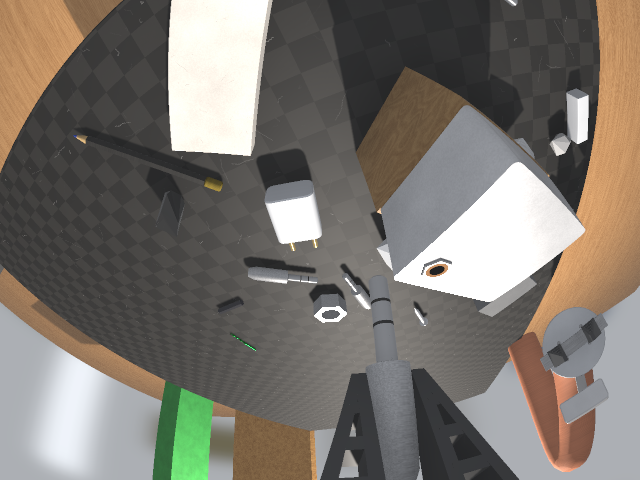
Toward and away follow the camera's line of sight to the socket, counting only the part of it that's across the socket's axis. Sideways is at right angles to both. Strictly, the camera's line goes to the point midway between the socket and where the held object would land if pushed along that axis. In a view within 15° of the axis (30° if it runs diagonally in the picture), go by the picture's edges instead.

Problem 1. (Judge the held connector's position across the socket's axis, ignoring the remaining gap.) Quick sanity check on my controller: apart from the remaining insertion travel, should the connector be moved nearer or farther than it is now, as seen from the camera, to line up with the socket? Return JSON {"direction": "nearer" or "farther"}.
{"direction": "farther"}

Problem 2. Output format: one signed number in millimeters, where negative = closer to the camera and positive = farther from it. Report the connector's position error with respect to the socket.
-19.9
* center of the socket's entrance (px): (437, 270)
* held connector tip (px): (377, 278)
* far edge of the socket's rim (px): (437, 274)
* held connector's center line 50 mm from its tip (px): (393, 434)
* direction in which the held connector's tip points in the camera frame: [0.00, -0.77, 0.64]
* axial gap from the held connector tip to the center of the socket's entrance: 9.3 mm
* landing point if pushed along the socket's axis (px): (374, 256)
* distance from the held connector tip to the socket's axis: 29.8 mm
